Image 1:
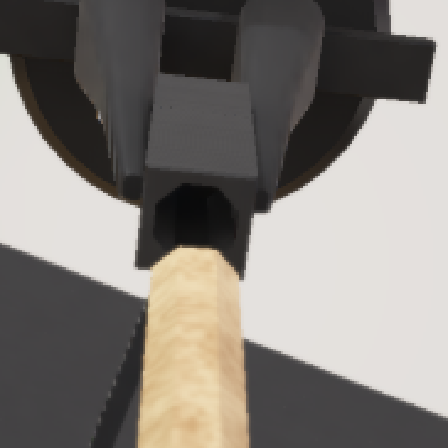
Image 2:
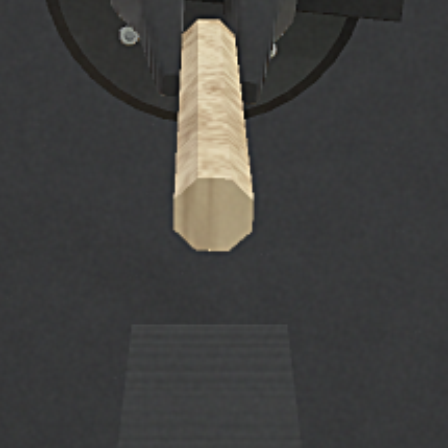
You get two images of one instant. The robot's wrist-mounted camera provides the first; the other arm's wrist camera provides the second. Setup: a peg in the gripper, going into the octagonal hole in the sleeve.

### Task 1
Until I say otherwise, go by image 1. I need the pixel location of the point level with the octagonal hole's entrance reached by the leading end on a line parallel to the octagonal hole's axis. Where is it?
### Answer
(195, 196)
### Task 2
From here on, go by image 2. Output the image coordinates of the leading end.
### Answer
(213, 214)
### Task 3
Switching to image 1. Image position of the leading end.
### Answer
(193, 287)
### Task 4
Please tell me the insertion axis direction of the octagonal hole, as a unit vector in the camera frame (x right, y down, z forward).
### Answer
[0.01, -0.38, 0.92]
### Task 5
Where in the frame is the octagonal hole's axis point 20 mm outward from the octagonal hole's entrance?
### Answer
(194, 285)
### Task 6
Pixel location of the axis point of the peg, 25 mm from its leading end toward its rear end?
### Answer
(192, 409)
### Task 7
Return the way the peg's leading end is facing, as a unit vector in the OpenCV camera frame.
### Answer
[0.01, -0.43, 0.90]
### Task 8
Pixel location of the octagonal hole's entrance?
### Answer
(195, 224)
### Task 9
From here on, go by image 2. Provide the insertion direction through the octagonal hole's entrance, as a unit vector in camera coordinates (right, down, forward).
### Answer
[0.00, 0.44, -0.90]
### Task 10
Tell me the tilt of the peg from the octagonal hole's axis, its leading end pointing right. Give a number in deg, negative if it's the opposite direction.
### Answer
1
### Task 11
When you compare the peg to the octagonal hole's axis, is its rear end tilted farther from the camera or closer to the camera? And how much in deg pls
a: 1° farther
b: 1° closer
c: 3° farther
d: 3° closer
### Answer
c
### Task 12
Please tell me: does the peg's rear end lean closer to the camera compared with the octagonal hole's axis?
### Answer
no
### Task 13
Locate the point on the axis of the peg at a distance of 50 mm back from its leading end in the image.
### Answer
(209, 89)
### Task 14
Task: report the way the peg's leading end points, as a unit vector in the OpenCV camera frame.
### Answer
[0.01, 0.39, -0.92]
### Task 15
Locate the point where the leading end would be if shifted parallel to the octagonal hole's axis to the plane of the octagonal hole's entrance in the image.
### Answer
(214, 353)
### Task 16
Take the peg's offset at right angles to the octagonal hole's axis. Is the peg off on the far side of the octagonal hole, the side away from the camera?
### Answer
No
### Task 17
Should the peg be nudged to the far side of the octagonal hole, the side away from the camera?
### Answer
Yes
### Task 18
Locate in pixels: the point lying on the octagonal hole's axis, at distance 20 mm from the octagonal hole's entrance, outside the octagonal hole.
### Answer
(209, 283)
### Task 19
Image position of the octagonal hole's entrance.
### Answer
(209, 386)
